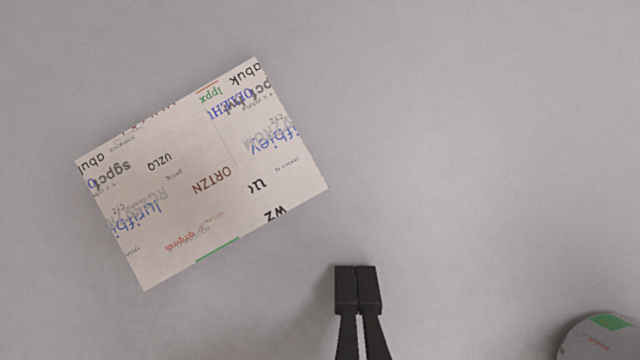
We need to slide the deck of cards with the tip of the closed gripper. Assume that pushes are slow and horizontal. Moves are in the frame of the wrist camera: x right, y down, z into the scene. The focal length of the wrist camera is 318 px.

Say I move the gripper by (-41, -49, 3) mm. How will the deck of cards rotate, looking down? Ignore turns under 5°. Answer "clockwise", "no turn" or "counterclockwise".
counterclockwise

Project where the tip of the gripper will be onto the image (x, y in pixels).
(272, 172)

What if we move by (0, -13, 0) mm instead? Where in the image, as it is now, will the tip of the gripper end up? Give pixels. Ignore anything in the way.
(354, 245)

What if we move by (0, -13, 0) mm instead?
(354, 244)

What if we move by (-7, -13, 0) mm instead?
(339, 244)
